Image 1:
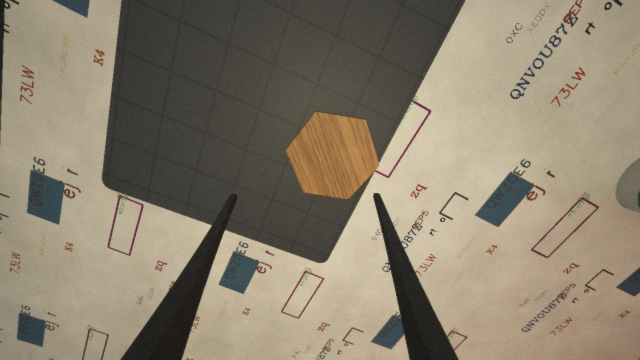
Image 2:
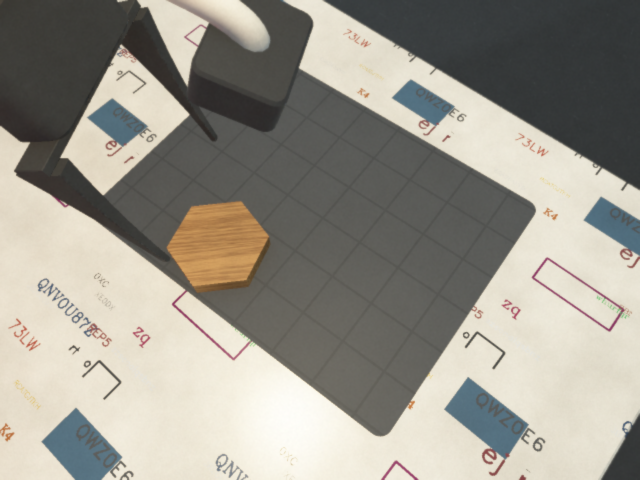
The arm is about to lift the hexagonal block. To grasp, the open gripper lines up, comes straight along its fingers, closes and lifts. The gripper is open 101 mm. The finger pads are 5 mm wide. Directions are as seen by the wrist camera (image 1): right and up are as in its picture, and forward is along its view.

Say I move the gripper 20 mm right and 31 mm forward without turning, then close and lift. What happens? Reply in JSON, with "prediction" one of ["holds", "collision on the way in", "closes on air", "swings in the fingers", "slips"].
{"prediction": "slips"}
